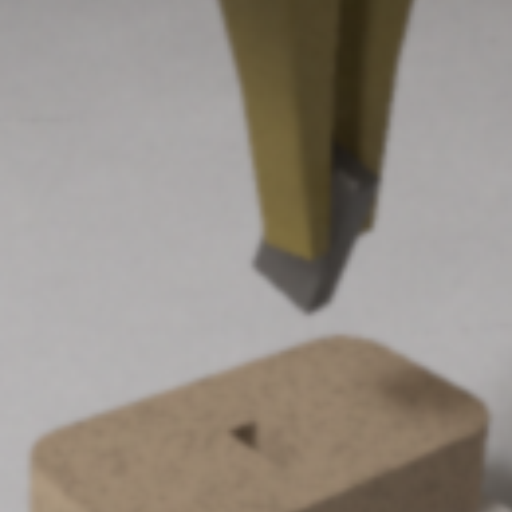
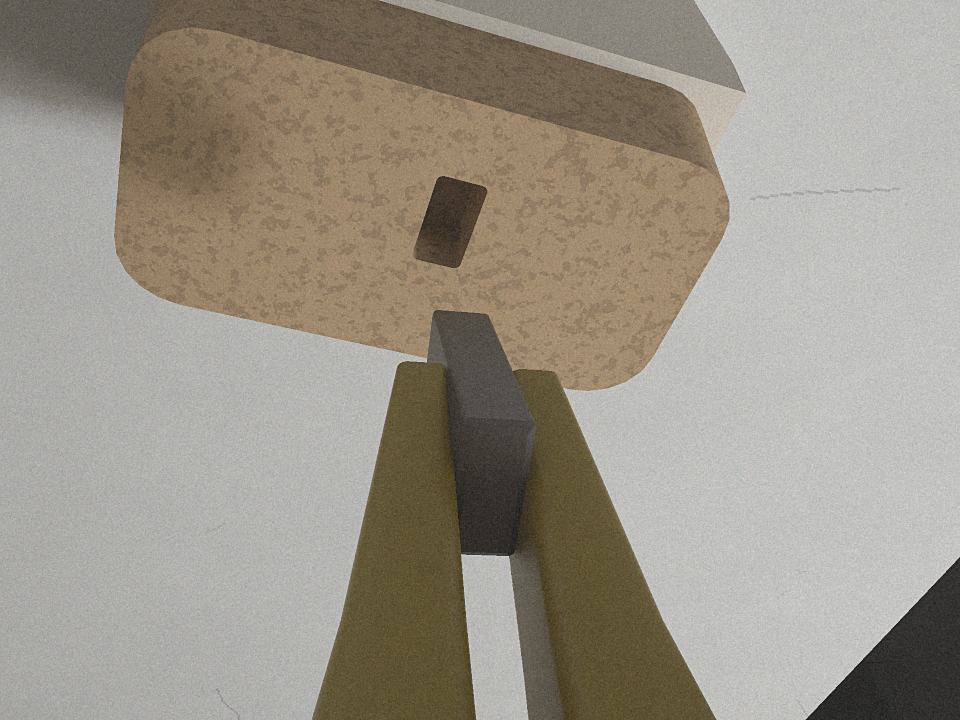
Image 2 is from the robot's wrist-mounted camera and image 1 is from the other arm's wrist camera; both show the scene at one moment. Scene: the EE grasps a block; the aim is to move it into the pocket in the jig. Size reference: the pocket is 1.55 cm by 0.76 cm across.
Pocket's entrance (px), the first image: (268, 443)
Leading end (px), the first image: (289, 287)
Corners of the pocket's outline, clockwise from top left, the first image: (226, 431), (257, 420), (310, 455), (279, 467)
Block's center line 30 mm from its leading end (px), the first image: (339, 158)
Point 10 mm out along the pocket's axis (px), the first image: (271, 396)
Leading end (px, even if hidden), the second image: (453, 366)
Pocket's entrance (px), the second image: (448, 223)
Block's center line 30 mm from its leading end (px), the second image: (491, 492)
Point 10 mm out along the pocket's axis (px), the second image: (448, 265)
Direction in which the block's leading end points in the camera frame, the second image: [-0.14, -0.39, 0.91]
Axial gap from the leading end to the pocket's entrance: 33.7 mm
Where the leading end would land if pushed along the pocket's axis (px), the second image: (454, 207)
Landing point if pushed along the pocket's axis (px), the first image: (278, 450)
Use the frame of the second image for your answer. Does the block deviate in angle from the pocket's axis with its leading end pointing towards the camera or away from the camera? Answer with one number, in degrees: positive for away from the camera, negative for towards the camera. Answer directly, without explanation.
20
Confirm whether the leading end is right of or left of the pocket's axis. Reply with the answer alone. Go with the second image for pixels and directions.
Right
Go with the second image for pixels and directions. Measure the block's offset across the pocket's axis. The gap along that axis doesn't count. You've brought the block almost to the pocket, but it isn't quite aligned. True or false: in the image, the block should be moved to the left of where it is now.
True
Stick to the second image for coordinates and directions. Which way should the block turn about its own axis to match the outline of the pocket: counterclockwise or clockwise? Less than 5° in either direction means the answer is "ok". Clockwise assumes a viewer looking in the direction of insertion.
Clockwise
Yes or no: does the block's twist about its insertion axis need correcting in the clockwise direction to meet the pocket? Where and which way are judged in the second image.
Yes
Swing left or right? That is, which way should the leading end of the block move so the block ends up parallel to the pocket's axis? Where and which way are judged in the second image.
Right
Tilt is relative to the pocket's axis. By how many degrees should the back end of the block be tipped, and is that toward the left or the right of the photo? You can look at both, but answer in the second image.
7°, toward the left.
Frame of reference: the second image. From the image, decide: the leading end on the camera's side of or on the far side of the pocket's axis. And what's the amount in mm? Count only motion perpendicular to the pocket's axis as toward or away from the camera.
Camera's side, 2.9 mm
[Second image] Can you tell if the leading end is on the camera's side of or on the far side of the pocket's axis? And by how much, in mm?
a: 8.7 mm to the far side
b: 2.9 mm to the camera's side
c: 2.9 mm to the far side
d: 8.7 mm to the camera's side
b
